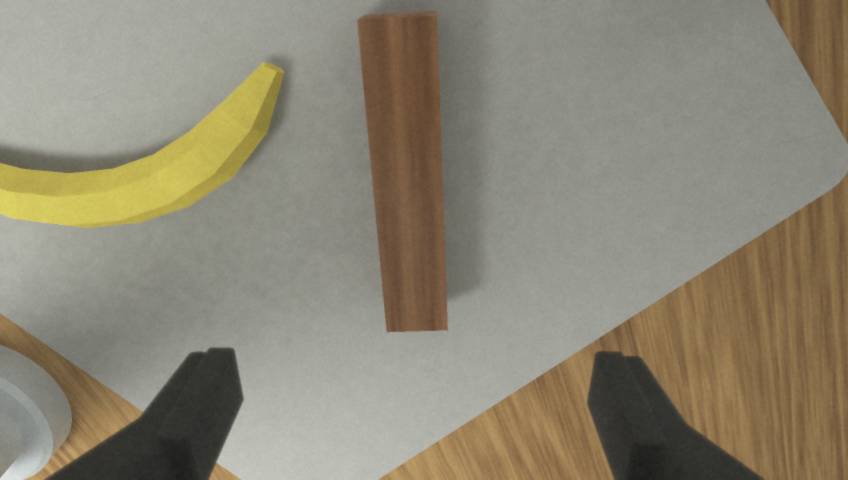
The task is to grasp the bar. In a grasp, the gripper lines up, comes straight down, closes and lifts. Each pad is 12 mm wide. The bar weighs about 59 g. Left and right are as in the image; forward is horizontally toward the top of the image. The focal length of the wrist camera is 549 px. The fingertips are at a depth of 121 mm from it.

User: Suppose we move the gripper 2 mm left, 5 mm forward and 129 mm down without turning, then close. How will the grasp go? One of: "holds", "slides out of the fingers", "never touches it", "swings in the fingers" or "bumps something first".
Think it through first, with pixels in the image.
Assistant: Open fingertips: (327, 164) and (507, 165)
Their height above the table: 12 mm
Way in: clear.
The fingers overlap it by 13 mm from their tips.
Width at the pads: 28 mm
Once gripped, the pads press on it head-on.
Weight: about 59 g
Center of mass: (409, 184), 9 mm horizontally from the middle of where it's gripped
The pads can hold that.
Answer: holds
